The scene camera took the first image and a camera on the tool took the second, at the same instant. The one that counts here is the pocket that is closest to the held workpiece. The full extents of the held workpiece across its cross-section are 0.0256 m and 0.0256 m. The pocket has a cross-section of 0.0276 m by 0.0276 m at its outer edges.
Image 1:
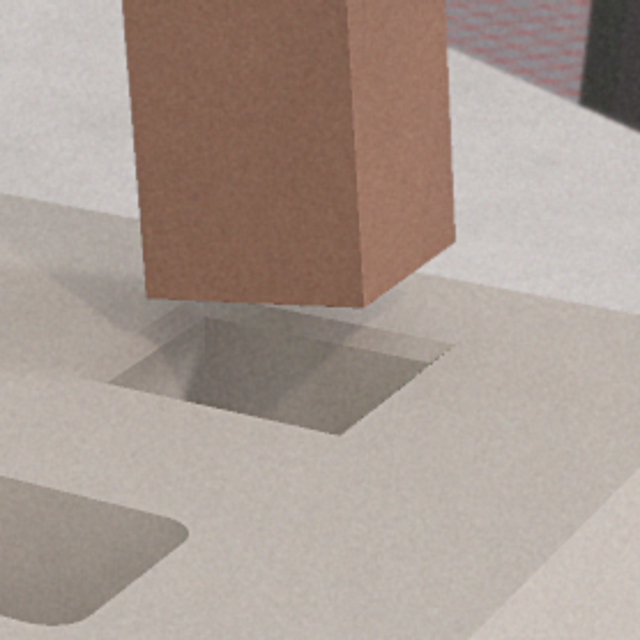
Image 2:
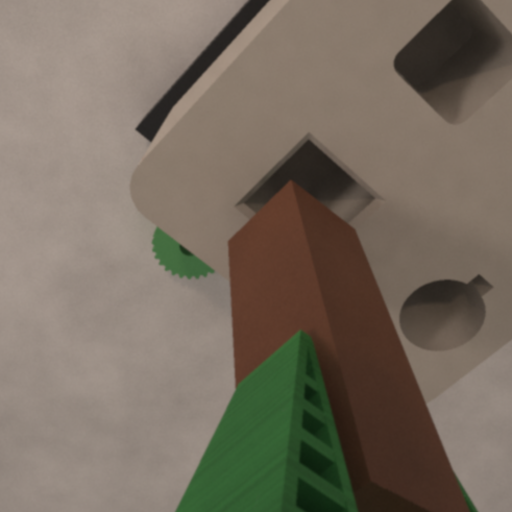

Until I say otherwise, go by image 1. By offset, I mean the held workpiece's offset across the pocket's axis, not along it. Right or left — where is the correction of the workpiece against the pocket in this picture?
Left
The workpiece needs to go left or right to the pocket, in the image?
Left
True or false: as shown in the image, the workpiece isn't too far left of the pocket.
True
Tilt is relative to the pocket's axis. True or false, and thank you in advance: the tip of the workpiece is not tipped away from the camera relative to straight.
True
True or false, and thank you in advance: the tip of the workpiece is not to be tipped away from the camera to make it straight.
False
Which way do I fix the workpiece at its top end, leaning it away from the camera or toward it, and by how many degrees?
Toward the camera, 4°
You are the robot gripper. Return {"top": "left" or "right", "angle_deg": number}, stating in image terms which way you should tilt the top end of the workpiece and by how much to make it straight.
{"top": "right", "angle_deg": 8}
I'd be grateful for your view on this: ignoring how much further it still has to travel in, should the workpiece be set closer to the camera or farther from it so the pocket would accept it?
closer
